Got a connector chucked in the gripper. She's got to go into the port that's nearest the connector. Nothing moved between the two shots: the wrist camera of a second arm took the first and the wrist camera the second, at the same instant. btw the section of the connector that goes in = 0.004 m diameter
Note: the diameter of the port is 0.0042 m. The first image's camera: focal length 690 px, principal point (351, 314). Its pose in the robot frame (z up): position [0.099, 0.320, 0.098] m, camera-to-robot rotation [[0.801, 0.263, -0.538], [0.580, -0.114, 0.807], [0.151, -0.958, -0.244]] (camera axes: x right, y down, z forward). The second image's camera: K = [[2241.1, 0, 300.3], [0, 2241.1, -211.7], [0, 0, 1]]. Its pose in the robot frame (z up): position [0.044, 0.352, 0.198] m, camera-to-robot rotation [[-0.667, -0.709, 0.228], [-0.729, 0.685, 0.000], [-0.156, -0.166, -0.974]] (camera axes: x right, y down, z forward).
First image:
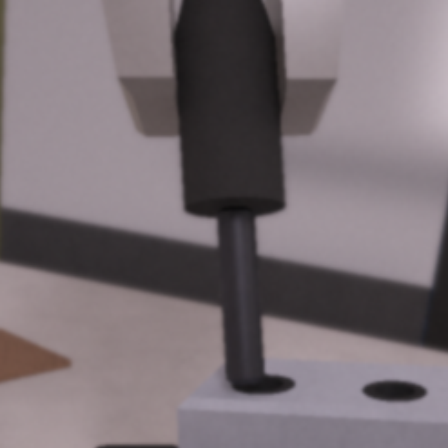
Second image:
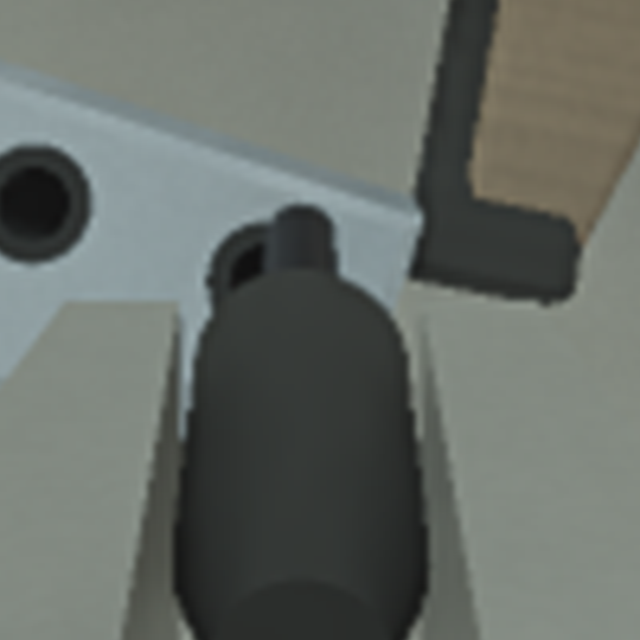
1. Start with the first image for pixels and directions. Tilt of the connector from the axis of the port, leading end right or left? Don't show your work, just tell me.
right
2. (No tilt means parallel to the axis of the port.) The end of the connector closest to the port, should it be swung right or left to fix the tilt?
It should be swung left.
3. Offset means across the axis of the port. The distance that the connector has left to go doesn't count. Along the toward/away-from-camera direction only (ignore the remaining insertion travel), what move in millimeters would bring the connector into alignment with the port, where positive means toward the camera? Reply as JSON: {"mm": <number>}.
{"mm": -3}
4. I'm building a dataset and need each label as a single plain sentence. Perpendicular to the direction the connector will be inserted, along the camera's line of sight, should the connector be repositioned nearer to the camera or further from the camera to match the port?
It should be repositioned further from the camera.
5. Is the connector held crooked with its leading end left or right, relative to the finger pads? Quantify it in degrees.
0°
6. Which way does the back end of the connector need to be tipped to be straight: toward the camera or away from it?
The back end needs to be tipped toward the camera.
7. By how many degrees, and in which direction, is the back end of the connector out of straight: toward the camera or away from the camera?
16°, away from the camera
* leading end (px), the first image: (246, 383)
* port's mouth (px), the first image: (263, 384)
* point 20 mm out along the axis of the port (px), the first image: (260, 193)
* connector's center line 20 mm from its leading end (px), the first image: (234, 189)
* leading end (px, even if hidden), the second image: (300, 233)
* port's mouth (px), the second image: (266, 281)
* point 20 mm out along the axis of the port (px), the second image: (248, 326)
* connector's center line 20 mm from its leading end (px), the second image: (300, 390)
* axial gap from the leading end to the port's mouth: 1 mm
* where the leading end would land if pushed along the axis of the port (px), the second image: (301, 231)
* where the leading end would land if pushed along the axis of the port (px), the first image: (246, 394)
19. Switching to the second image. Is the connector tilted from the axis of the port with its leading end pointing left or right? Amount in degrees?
1° left
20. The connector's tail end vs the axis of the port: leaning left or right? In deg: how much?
1° right
